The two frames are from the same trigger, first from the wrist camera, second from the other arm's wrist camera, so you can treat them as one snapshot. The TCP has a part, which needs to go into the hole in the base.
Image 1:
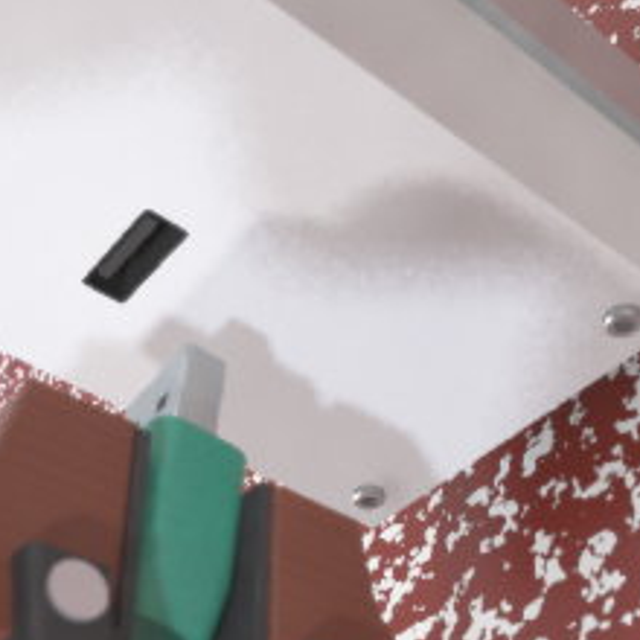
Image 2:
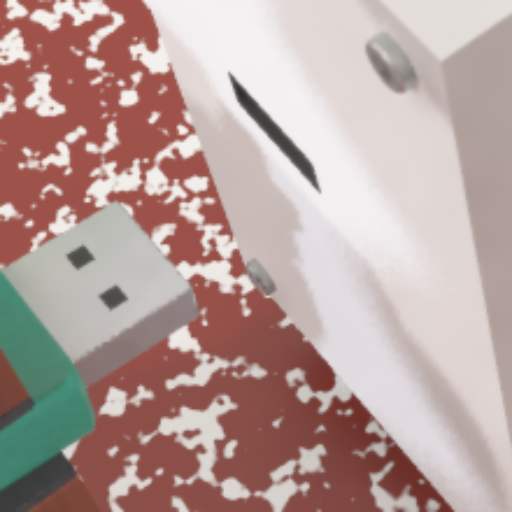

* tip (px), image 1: (176, 385)
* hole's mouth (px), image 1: (134, 258)
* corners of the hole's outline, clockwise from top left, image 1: (146, 206), (191, 233), (122, 305), (79, 282)
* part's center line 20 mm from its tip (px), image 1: (144, 547)
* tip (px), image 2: (159, 257)
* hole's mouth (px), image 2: (274, 132)
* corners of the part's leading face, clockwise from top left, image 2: (117, 198), (193, 287), (201, 317), (126, 228)
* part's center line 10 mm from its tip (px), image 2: (57, 319)
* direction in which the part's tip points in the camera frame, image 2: [0.78, -0.50, 0.37]
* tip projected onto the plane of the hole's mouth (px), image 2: (285, 170)
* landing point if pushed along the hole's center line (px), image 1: (184, 287)

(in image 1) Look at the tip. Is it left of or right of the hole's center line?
right

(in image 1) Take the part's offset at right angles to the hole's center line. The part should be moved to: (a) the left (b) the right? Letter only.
a

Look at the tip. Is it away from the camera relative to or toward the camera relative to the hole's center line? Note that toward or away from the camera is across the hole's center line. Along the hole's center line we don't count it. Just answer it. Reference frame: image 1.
away

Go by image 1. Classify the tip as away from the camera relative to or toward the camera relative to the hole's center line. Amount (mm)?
away, 3 mm

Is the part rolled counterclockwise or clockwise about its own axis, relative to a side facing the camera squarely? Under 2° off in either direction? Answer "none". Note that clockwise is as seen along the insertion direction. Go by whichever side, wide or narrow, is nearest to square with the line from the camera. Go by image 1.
clockwise

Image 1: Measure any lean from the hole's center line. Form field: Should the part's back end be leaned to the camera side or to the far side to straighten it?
The back end should be leaned 2.6° to the far side.

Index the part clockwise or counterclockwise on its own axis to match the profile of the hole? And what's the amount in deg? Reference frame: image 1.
clockwise, 2.5°

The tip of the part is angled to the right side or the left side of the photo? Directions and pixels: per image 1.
It is angled to the right side.

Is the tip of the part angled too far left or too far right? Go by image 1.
Too far right
